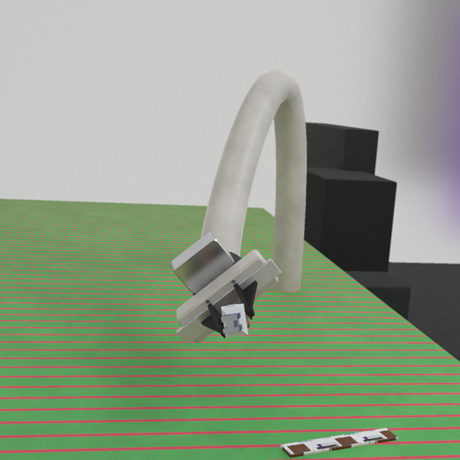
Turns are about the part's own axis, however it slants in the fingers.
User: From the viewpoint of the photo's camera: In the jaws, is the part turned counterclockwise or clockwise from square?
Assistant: Clockwise

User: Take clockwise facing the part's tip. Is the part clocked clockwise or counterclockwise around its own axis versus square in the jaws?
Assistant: Clockwise
